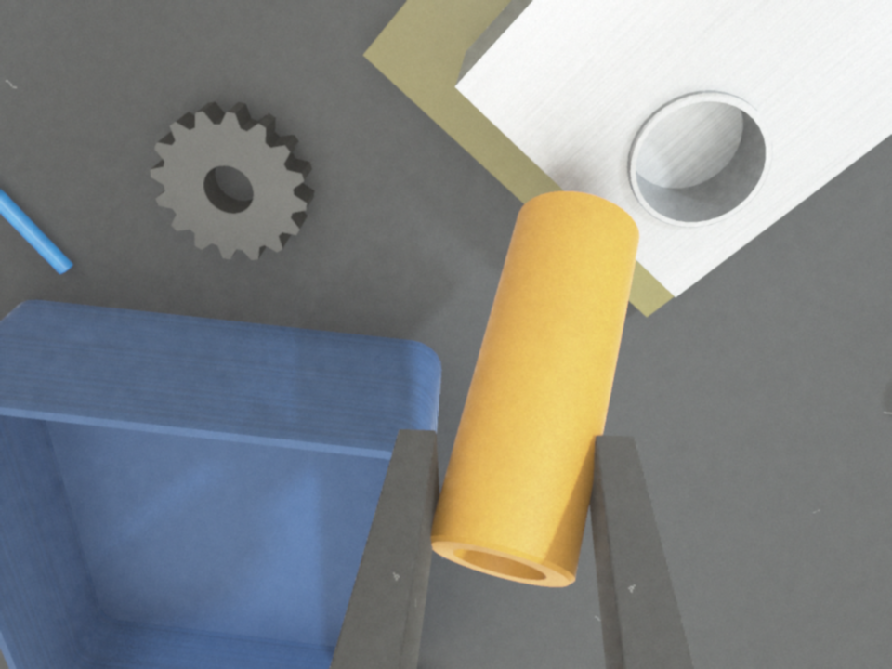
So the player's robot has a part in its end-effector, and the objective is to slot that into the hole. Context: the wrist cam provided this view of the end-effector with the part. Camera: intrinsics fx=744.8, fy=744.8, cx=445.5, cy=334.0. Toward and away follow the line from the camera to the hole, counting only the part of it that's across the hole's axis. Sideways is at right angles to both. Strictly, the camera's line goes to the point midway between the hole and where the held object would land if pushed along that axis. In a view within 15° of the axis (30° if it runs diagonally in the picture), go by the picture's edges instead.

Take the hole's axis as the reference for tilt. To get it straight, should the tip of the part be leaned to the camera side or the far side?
Lean it 23.8° to the far side.

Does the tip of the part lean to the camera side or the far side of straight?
It leans to the camera side, by 23.8°.

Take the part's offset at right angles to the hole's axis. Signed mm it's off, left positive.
25.2 mm

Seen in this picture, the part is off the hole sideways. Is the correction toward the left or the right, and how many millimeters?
Toward the right, 25.2 mm

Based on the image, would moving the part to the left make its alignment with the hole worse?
Yes

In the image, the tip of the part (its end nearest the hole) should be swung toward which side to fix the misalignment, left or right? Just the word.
left

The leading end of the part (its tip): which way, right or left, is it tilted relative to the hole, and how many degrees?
Right, 22.0°

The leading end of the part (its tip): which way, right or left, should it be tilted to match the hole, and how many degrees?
Left, 22.0°
